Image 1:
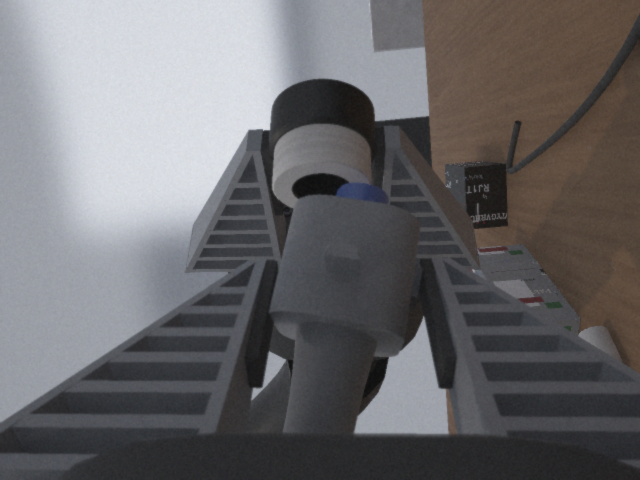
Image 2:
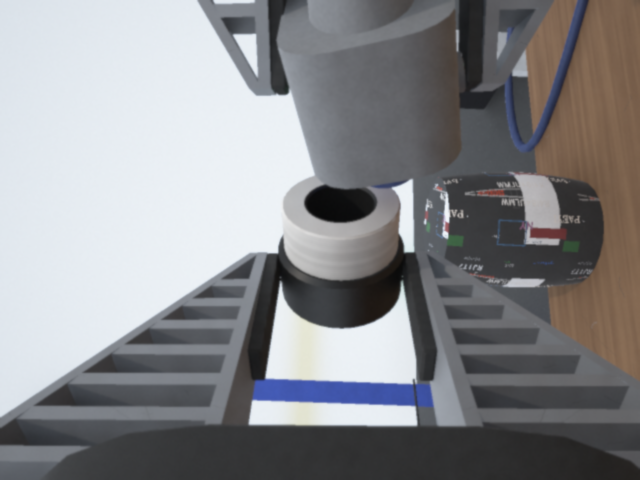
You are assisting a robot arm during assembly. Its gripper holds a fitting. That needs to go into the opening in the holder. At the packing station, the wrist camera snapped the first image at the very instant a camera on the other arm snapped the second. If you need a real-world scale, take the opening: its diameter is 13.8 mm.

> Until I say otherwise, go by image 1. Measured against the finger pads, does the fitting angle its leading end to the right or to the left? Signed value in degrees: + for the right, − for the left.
11

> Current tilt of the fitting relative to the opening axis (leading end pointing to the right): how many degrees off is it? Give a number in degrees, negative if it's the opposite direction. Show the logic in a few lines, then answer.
Leading end at (363, 194)
50 mm back along its center line: (321, 418)
If it were straight, that would be at (370, 421)
The difference has a component of 48.9 px to the left
At about 5.19 px/mm, that's 48.9 / 5.19 = 9.4 mm
Its rear end leans asin(9.4 / 50) = 11° that way, so its leading end points to the right
Answer: 11

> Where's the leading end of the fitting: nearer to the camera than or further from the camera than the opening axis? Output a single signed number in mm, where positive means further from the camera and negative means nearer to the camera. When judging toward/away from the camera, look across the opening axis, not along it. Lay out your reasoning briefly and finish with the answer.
Image 1: leading end at (363, 194), opening at (322, 190)
Image 2: leading end at (388, 170), opening at (340, 201)
Let g be the gap along the axis, d the offset away from image 1's camera, and s the offset to the right in image 1
s ≈ 9.8 mm
In image 1 it looks 1.0 mm out along the axis: 0.85 g + 0.53 d - 0.02 s = 1.0
In image 2 it looks 6.1 mm out along the axis: 0.83 g - 0.56 d - 0.01 s = 6.1
Solving: g = 4.3 mm, d = -4.7 mm
Answer: -4.7

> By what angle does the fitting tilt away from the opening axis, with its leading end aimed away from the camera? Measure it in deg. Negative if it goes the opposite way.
-5

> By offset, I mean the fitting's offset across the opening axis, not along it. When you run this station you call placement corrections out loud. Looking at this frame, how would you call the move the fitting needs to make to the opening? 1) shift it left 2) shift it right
1

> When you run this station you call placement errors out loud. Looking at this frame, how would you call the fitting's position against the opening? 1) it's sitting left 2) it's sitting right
2
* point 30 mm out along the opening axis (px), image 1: (320, 307)
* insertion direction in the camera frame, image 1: [0.01, -0.90, 0.44]
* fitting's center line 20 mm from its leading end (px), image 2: (373, 80)
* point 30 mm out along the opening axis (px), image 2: (339, 51)
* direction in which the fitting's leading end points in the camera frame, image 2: [0.22, 0.72, 0.66]
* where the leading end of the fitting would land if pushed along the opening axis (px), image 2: (387, 188)
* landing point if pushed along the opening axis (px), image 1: (362, 179)
